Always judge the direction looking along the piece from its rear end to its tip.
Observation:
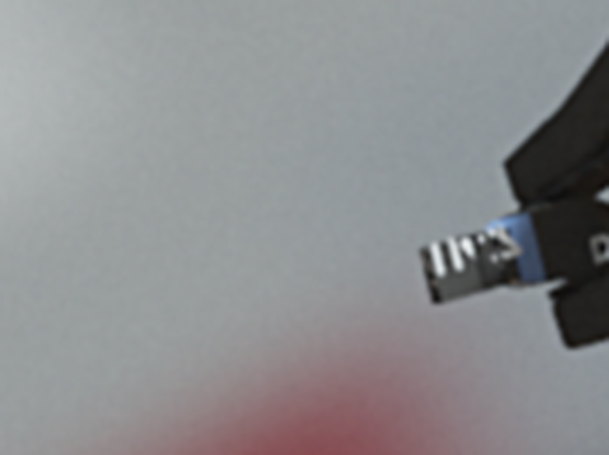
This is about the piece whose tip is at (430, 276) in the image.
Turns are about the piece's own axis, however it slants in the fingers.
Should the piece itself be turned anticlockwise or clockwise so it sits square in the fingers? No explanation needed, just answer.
Clockwise

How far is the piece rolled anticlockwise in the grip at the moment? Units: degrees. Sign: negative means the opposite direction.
10
